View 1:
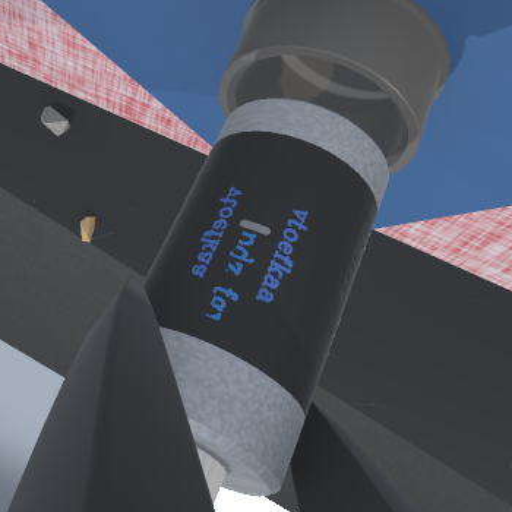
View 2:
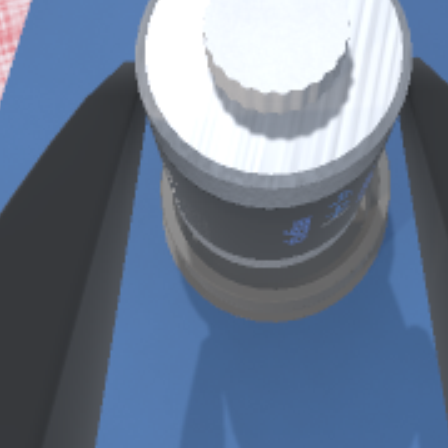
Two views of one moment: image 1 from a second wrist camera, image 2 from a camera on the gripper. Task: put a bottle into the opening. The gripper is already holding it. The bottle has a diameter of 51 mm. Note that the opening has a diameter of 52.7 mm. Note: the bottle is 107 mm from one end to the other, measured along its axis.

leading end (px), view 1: [304, 151]
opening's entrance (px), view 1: [312, 120]
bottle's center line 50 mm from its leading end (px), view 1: [244, 291]
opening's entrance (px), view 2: [276, 181]
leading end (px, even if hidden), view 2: [270, 169]
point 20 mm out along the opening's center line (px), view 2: [277, 163]
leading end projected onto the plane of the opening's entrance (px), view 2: [270, 178]
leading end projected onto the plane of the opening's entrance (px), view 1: [315, 124]
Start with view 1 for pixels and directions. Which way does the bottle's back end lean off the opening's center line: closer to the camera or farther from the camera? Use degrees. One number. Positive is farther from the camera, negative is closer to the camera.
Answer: 0
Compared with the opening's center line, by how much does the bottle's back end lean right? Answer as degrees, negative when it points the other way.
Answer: -1
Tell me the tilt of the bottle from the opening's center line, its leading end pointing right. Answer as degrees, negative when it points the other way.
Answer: +1
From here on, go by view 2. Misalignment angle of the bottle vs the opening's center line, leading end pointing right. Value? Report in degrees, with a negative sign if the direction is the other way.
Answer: -1
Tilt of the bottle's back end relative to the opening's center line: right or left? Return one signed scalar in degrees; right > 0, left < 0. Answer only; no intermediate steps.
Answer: +1
